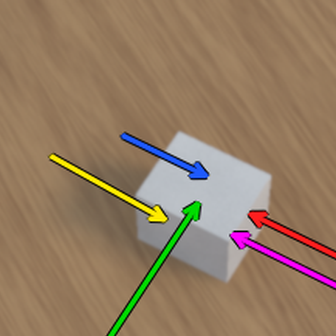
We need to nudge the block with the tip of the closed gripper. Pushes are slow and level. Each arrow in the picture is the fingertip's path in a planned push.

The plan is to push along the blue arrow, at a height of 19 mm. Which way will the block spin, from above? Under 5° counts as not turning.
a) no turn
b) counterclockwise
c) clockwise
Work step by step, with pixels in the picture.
The push goes from [123, 136] to [205, 175].
In the picture, it goes mostly right.
The center of mass is at [203, 207]. Projected to the push's height, it's at [203, 199].
The push's line passes above the center of mass.
Pushing right, above the center of mass, turns it clockwise.
Answer: c
